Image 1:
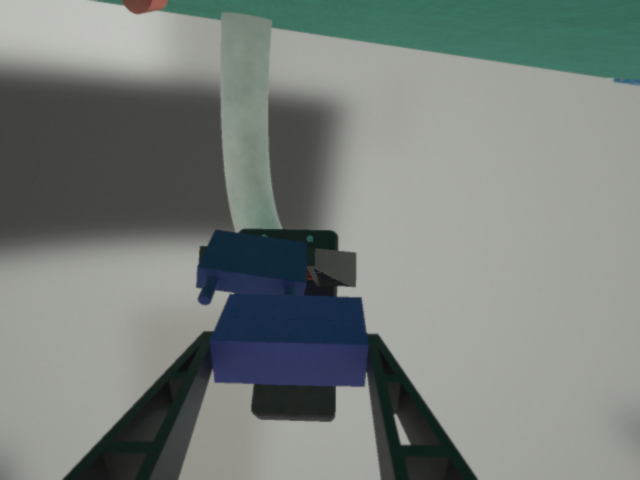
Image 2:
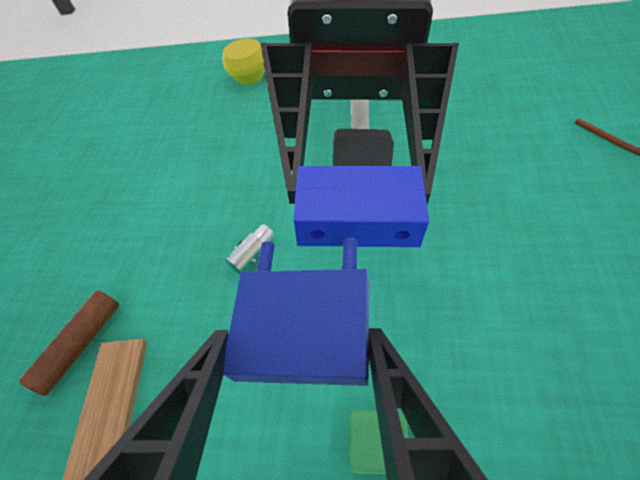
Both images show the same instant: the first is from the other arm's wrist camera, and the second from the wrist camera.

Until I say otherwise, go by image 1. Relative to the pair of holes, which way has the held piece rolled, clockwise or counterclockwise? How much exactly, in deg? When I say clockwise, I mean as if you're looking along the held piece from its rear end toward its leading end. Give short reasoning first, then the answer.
Across its leading end, its midline runs from (197, 299) to (293, 312)
Matched to the pair of holes, that would run from (197, 306) to (294, 306)
So it's rolled about 9° counterclockwise
=> Counterclockwise, 9 deg
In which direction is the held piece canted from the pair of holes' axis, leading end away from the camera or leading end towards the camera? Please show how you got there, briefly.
Leading end at (246, 306)
50 mm back along its center line: (260, 246)
If it were straight, that would be at (264, 251)
The difference has a component of 4.0 px towards the camera
At about 1.77 px/mm, that's 4.0 / 1.77 = 2.3 mm
Its rear end leans asin(2.3 / 50) = 3° that way, so its leading end points away from the camera
=> Away
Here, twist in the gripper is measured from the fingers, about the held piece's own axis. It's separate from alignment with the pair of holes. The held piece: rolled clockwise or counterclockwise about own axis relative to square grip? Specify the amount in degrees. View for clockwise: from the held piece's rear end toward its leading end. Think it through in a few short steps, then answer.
Across its leading end, its midline runs from (197, 299) to (293, 312)
Square in the fingers, that would run from (197, 306) to (294, 305)
So it's rolled about 10° counterclockwise
=> Counterclockwise, 10 deg
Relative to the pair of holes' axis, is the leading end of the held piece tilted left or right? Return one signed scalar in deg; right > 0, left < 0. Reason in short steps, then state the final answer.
Leading end at (246, 306)
50 mm back along its center line: (260, 246)
If it were straight, that would be at (264, 251)
The difference has a component of 5.2 px left
At about 1.99 px/mm, that's 5.2 / 1.99 = 2.6 mm
Its rear end leans asin(2.6 / 50) = 3° that way, so its leading end points right
=> 3
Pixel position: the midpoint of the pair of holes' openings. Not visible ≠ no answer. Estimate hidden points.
(295, 314)
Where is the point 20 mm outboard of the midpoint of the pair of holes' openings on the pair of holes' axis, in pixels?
(299, 287)
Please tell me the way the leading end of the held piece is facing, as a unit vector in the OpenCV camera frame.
[0.02, 0.45, -0.89]
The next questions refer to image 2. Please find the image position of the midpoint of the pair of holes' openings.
(359, 234)
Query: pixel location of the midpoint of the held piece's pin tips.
(308, 242)
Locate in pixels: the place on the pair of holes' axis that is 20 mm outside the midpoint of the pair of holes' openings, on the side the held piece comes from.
(361, 280)
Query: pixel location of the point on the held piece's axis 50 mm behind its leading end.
(295, 374)
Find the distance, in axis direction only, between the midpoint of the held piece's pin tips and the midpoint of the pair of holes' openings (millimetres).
2.7 mm
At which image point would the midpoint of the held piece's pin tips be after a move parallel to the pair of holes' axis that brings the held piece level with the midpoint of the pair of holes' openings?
(308, 236)
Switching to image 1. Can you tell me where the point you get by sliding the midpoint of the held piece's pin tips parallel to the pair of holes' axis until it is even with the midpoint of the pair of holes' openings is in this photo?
(244, 310)
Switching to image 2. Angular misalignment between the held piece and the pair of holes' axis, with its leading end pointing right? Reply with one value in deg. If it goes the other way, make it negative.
2
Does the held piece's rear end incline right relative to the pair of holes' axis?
No
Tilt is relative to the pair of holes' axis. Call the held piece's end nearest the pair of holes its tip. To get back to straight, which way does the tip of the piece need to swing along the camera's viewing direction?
Away from the camera
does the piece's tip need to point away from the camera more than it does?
yes
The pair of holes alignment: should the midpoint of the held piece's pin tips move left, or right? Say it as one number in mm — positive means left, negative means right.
-19.8
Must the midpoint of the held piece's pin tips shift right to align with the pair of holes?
Yes
